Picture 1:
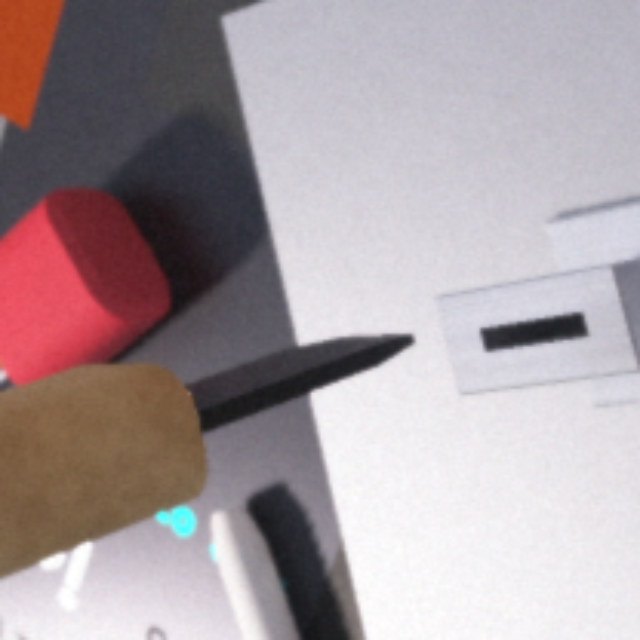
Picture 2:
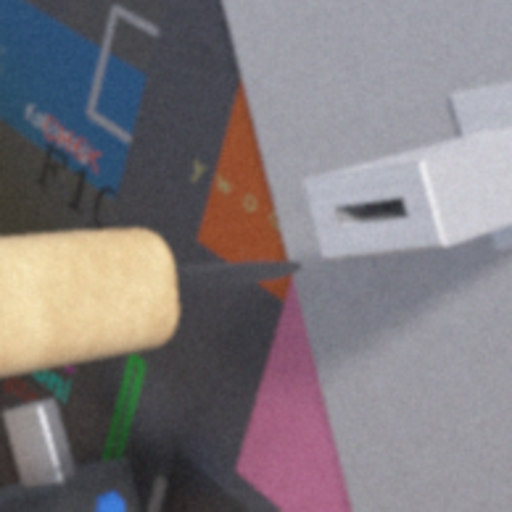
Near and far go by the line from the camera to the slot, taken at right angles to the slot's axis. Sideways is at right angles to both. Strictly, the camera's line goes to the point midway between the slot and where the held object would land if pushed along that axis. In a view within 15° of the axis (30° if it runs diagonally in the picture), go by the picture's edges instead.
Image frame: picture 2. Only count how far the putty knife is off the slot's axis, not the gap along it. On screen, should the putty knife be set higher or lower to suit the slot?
higher
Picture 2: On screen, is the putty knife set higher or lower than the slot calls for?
lower
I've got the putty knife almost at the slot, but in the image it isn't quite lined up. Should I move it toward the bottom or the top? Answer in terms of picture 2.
top
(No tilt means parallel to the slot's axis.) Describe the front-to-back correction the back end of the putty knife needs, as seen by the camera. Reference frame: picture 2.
Leaning away from the camera
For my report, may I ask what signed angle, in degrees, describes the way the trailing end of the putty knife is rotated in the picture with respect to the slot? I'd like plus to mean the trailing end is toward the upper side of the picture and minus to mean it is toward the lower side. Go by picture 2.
+5°
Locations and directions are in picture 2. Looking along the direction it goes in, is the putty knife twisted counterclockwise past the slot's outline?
No.
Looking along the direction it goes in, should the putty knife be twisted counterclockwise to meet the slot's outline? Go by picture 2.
Yes.
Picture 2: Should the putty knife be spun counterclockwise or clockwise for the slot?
Counterclockwise
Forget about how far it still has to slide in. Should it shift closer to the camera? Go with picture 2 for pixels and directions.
No
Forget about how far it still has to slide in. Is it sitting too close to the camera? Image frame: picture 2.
Yes
